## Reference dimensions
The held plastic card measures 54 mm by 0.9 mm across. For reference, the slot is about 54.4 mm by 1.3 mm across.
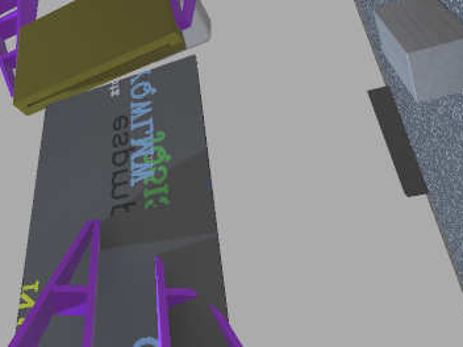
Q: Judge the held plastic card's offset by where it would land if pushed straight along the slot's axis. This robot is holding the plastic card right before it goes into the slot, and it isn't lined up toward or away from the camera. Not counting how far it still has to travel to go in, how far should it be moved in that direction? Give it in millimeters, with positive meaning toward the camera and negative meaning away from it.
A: -4.1 mm

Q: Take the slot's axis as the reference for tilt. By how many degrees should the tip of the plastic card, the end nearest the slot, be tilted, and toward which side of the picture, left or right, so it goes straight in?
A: 6° to the left

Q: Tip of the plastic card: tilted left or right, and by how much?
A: Right by 6°

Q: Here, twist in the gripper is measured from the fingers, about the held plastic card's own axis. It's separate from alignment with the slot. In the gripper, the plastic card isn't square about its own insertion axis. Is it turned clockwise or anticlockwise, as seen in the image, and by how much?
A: anticlockwise, 30°

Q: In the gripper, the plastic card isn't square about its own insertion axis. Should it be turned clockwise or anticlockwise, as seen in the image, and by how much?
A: clockwise, 30°

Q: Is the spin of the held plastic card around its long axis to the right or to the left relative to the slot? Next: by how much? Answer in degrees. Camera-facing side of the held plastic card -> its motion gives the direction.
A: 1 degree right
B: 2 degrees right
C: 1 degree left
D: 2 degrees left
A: D

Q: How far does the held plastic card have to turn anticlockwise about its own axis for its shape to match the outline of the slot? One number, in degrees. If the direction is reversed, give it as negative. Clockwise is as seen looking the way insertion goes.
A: -2

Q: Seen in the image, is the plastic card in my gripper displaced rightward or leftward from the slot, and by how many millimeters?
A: Rightward, 6.2 mm

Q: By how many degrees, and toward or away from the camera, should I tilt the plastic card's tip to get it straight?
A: 3 degrees, away from the camera.

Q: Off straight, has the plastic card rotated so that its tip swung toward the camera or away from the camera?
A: Toward the camera
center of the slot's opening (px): [95, 77]
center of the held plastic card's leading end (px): [115, 81]
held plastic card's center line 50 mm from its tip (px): [112, 247]
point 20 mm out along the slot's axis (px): [99, 128]
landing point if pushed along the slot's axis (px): [114, 67]
